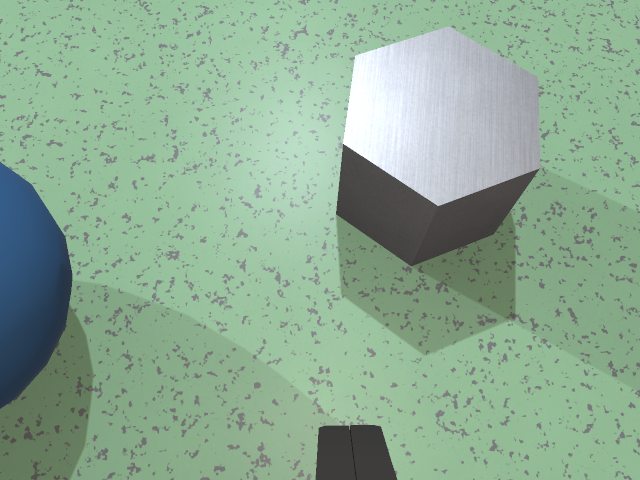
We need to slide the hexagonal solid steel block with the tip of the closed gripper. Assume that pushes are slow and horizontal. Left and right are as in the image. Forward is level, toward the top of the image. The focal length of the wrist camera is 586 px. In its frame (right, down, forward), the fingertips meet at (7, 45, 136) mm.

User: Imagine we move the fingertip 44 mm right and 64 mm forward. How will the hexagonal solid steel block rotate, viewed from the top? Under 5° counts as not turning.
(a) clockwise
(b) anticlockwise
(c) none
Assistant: b

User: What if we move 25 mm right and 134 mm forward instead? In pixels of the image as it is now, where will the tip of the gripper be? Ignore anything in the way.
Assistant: (418, 0)
